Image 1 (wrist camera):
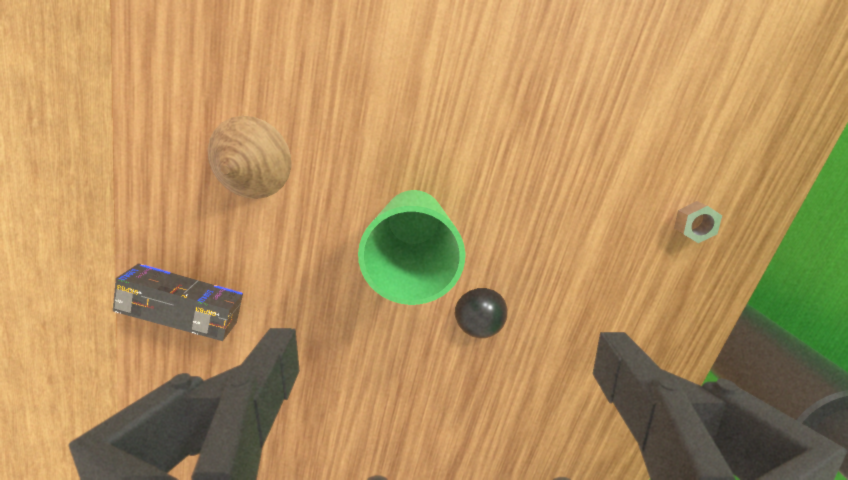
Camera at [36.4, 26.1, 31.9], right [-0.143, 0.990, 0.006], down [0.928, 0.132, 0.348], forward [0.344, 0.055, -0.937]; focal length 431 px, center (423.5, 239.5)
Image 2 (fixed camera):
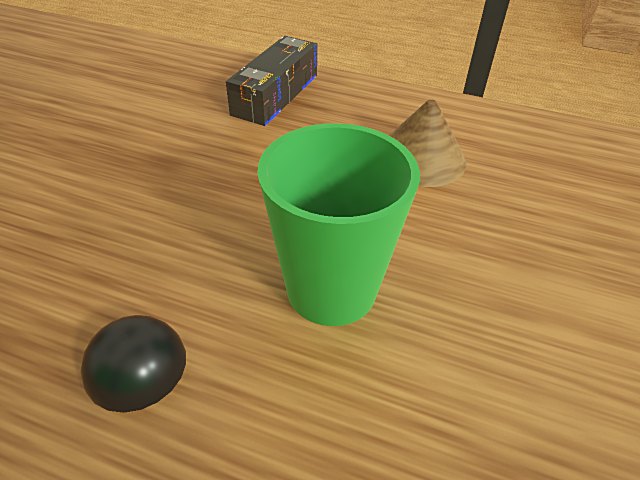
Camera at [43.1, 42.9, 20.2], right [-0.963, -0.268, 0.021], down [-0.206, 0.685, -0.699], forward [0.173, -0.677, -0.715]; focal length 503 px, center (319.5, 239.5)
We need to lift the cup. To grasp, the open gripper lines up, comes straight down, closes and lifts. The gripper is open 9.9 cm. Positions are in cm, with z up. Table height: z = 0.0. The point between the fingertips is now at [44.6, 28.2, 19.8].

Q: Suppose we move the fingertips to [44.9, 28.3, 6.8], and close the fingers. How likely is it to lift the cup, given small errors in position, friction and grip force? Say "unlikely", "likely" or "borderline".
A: likely

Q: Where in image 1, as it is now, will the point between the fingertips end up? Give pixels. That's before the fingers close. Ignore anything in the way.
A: [437, 231]

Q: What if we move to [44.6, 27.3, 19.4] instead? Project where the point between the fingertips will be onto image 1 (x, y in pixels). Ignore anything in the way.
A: [422, 343]

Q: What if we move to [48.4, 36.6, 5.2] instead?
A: [546, 286]
